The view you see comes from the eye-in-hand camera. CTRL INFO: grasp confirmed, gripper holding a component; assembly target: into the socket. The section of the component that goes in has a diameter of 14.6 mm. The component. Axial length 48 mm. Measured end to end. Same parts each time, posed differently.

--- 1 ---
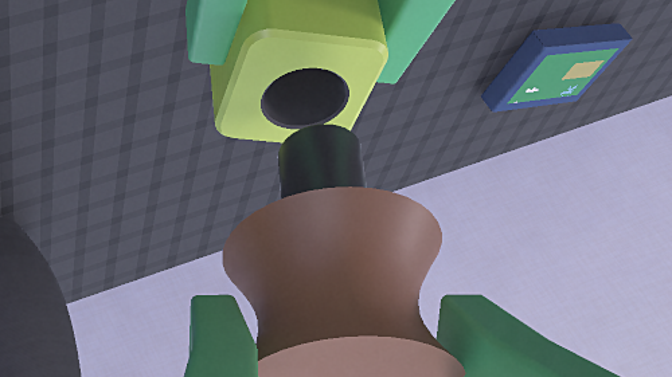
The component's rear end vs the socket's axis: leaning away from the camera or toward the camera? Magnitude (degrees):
away, 1°
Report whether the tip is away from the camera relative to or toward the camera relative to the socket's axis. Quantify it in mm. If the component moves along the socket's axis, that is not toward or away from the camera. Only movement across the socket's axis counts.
toward, 5.4 mm
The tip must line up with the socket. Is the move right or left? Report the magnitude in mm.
left, 1.2 mm
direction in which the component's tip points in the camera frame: [0.01, -0.87, 0.49]

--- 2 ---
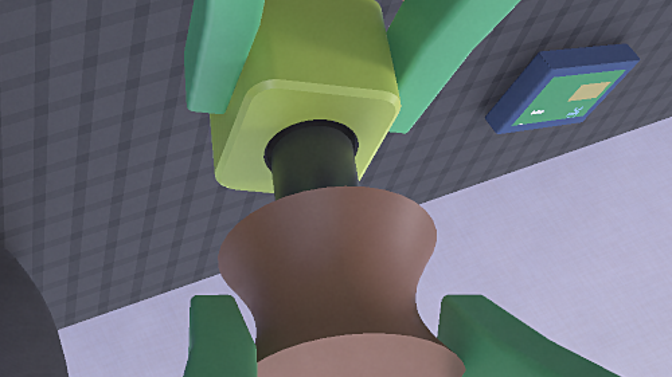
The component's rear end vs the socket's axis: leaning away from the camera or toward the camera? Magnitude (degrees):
0°
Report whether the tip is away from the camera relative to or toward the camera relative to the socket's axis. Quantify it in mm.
0.0 mm
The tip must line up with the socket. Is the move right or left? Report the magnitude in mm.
0.0 mm
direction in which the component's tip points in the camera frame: [-0.02, -0.86, 0.50]
